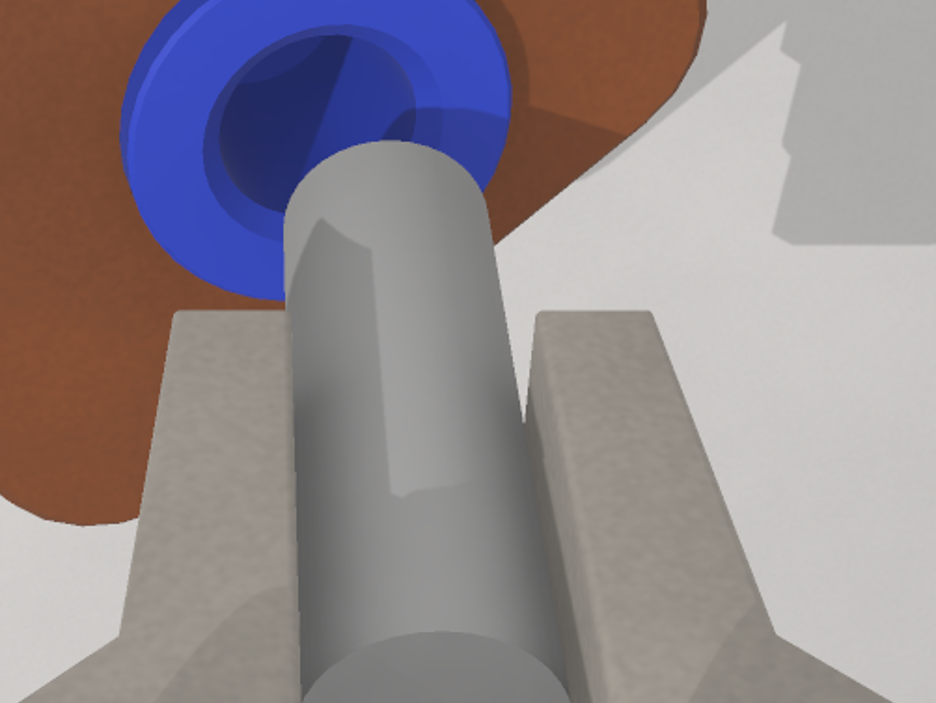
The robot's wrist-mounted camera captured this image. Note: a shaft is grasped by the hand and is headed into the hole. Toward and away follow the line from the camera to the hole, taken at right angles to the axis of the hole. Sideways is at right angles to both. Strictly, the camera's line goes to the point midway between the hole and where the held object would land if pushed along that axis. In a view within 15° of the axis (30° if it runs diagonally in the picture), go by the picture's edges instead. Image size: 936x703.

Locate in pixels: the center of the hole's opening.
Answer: x=324, y=138
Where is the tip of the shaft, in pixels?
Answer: x=385, y=229
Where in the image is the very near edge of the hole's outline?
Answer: x=281, y=60
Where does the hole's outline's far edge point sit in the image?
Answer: x=364, y=210
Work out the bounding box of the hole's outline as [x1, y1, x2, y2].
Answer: [224, 45, 422, 225]
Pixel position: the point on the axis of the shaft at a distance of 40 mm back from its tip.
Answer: x=421, y=604
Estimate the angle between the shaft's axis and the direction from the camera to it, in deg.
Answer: 34°
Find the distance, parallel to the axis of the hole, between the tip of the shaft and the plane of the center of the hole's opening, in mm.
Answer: 6.9 mm
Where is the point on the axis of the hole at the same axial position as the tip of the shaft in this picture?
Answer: x=349, y=184
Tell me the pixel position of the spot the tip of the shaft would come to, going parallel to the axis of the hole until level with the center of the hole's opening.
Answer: x=360, y=182
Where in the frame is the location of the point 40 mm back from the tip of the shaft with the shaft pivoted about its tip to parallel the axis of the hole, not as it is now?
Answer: x=581, y=584
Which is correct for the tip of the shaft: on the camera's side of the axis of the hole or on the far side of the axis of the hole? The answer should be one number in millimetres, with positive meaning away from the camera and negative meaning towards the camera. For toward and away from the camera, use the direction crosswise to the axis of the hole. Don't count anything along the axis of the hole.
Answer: 5.2
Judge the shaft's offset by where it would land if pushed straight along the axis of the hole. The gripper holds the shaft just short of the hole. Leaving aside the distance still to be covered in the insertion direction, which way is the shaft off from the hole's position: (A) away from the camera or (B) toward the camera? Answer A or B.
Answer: A
